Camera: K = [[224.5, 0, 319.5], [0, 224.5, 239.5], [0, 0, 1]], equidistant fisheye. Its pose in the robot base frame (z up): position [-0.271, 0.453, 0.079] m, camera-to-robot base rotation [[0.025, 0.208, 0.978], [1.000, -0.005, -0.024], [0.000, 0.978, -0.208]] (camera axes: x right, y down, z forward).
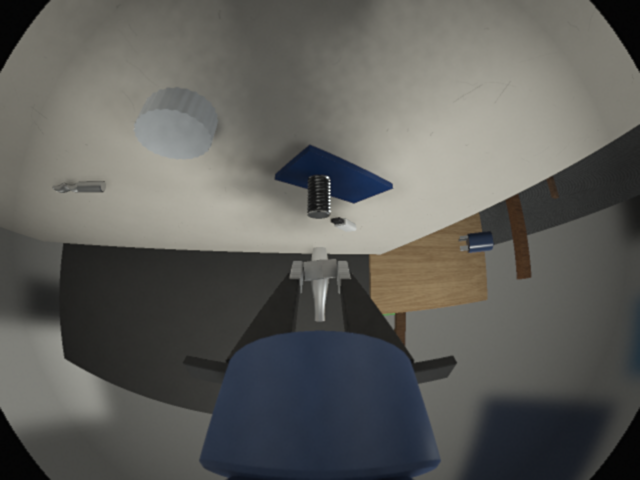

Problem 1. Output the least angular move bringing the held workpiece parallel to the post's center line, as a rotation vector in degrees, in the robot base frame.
[7, 0, 0]
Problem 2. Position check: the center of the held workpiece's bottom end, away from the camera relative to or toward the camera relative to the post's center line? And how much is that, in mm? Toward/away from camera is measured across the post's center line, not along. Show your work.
Leading end at [318, 261], post at [318, 215]
Gap along the axis ≈ 26.6 mm
Pushed straight on, it lands at [318, 229]
Its miss has a component of 14.0 px away from the camera
Scale that way ≈ 0.38 px/mm
Offset = 14.0 / 0.38 = 36.8 mm
Answer: Away, 36.8 mm
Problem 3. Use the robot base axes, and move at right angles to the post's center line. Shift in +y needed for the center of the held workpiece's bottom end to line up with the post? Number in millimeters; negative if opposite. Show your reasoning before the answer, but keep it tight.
Move right ≈ 0.0 mm, along [0.03, 1.00, 0.00]
Move away from the camera ≈ -37.2 mm, along [1.00, -0.03, 0.00]
y: 0.0 × 1.0 + -37.2 × -0.03 = 1.1 mm
Answer: 1.1
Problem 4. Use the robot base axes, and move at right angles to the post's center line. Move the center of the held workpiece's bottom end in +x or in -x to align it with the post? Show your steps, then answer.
Move right ≈ 0.0 mm, along [0.03, 1.00, 0.00]
Move away from the camera ≈ -37.2 mm, along [1.00, -0.03, 0.00]
x: 0.0 × 0.03 + -37.2 × 1.0 = -37.2 mm
Answer: -x
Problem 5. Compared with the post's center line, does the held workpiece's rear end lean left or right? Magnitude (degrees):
Right, 7°
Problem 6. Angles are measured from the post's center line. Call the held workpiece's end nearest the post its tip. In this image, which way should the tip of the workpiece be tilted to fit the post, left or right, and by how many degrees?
Right, 7 degrees
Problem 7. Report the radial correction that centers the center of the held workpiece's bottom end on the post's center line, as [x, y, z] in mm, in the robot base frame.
[-37.2, 1.2, 0.0]
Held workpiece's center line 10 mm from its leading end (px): [320, 274]
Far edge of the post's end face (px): [318, 218]
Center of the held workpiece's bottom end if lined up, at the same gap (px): [318, 255]
